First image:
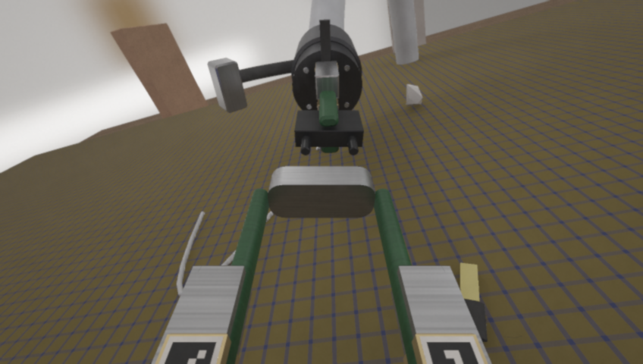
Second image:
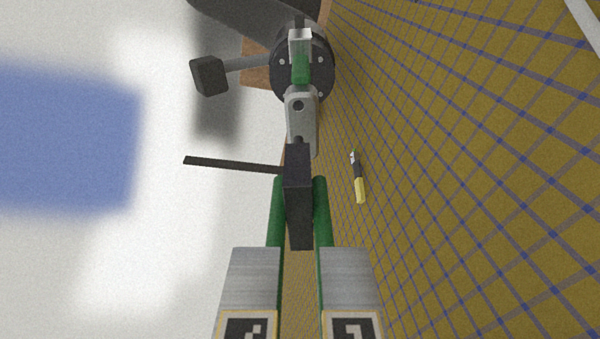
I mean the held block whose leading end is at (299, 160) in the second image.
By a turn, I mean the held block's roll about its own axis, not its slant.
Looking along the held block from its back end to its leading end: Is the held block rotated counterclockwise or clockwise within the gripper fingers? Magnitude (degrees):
3° counterclockwise

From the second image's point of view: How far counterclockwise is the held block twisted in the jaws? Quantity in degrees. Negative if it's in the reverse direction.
3

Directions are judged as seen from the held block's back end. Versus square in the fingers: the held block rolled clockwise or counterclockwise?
counterclockwise

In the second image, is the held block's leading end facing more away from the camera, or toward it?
away

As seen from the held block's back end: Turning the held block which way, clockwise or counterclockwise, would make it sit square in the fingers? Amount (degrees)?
3° clockwise
